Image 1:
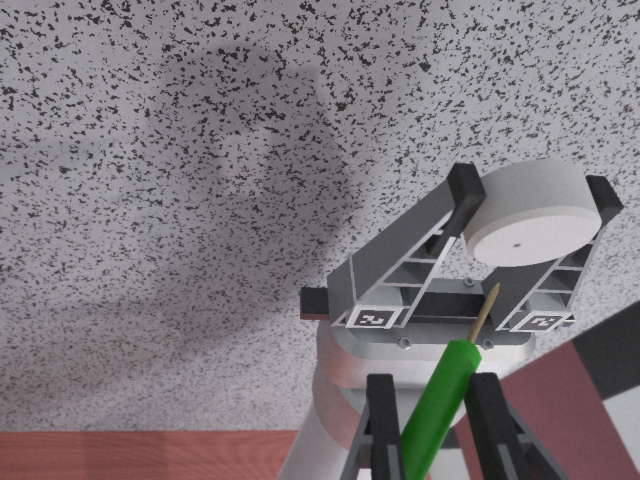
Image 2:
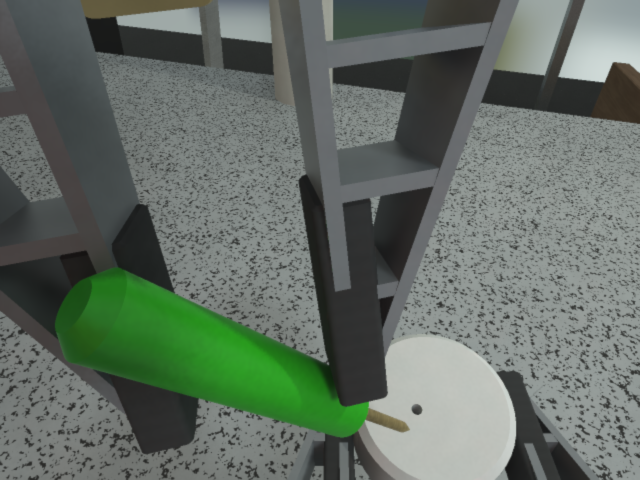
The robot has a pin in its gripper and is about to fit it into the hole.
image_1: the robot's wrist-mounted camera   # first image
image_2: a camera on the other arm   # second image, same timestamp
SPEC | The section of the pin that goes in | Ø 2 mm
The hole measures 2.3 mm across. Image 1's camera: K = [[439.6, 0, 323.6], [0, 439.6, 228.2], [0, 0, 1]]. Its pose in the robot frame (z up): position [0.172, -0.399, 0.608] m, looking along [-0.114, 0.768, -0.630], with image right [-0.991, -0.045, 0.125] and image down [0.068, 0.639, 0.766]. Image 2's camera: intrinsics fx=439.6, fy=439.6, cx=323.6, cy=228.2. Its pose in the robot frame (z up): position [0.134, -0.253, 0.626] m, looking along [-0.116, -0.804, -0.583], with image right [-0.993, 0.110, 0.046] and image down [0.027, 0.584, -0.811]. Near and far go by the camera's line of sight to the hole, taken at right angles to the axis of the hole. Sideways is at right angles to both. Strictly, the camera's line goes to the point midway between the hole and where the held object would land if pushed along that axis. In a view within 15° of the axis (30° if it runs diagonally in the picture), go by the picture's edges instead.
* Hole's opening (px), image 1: (516, 245)
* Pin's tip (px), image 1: (499, 282)
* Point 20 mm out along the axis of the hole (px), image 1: (535, 314)
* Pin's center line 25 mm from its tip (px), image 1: (461, 357)
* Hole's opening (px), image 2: (416, 409)
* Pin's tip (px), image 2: (409, 429)
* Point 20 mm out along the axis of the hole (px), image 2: (432, 368)
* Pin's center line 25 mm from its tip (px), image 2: (335, 402)
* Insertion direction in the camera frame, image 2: [0.01, 0.68, 0.74]
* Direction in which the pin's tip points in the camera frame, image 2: [0.58, 0.47, 0.67]
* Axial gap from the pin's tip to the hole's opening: 8.4 mm
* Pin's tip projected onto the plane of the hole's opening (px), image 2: (404, 443)
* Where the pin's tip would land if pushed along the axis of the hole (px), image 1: (492, 255)

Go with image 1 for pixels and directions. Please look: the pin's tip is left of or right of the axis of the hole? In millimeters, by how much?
Left, 6.9 mm

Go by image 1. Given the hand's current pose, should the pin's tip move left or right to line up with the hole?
Right

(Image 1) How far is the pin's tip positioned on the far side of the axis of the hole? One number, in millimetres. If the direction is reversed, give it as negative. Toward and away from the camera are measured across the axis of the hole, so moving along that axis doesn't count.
+3.6

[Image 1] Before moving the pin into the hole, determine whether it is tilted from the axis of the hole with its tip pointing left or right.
Right

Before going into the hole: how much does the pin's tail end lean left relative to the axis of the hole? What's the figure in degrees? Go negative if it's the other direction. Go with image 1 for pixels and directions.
+32

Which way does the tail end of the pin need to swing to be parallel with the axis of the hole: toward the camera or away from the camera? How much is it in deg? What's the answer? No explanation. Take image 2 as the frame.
Away, 24°

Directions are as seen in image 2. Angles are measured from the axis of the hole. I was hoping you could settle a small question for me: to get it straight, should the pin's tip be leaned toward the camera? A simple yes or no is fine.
Yes
